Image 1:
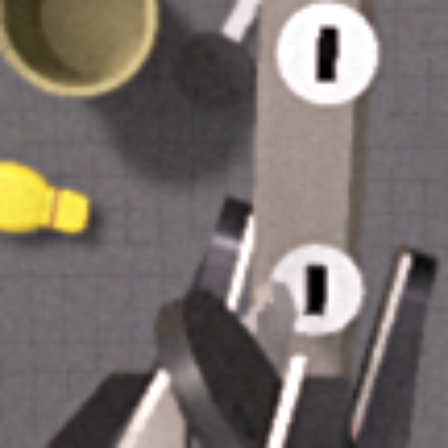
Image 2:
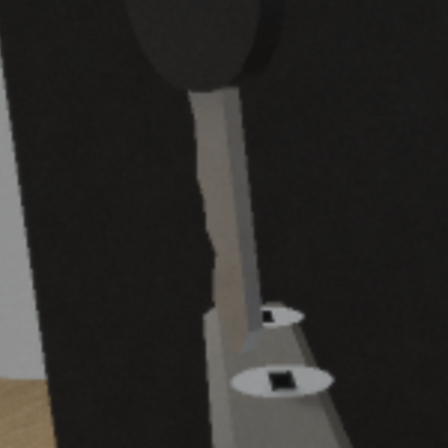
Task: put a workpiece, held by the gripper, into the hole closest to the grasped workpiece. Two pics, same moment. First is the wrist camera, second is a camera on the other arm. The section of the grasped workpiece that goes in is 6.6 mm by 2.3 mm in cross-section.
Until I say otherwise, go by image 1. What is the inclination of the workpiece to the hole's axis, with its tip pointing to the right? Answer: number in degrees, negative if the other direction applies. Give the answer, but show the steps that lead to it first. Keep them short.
Tip at (280, 290)
50 mm back along its center line: (229, 431)
If it were straight, that would be at (259, 434)
The difference has a component of 30.3 px to the left
At about 10.45 px/mm, that's 30.3 / 10.45 = 2.9 mm
Its rear end leans asin(2.9 / 50) = 3° that way, so its tip points to the right
Answer: +3

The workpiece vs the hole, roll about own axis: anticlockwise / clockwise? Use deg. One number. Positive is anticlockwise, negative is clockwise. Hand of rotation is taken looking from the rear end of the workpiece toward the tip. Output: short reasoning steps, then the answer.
Across its tip, its midline runs from (277, 284) to (284, 296)
Matched to the hole, that would run from (281, 283) to (280, 297)
So it's rolled about 34° anticlockwise
Answer: +34
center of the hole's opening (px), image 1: (316, 290)
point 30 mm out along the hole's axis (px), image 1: (312, 362)
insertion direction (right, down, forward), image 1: [-0.04, -0.30, 0.95]
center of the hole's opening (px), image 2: (282, 380)
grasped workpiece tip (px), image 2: (242, 350)
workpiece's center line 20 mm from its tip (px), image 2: (222, 182)
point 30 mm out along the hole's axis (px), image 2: (272, 127)
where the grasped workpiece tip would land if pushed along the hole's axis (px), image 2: (243, 380)
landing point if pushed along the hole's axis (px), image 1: (282, 282)
